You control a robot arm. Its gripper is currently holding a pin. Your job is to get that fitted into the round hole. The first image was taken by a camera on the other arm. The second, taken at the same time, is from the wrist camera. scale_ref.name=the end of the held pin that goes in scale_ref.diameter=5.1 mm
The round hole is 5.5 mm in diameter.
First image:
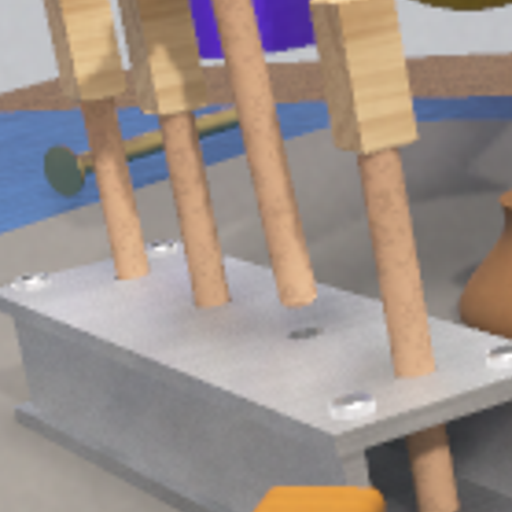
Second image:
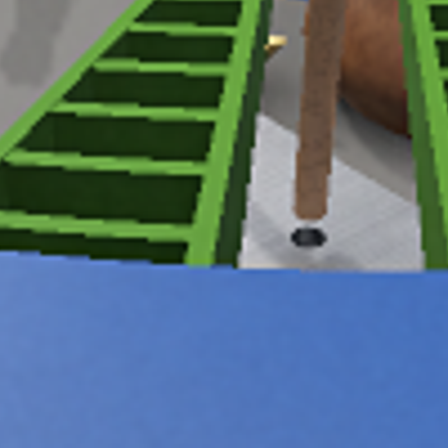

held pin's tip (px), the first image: [300, 304]
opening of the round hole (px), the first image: [305, 333]
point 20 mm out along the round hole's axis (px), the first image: [279, 191]
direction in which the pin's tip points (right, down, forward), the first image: [0.16, 0.95, 0.28]
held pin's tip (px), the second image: [309, 215]
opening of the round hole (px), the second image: [308, 237]
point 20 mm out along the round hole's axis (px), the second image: [312, 126]
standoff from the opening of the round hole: 4.2 mm
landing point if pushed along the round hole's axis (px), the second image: [308, 237]
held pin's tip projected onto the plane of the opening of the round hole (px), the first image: [305, 333]

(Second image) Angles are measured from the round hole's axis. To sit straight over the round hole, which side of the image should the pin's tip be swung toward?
Right

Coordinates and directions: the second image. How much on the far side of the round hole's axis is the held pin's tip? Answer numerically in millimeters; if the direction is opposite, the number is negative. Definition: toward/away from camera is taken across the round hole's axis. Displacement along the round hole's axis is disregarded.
0.0
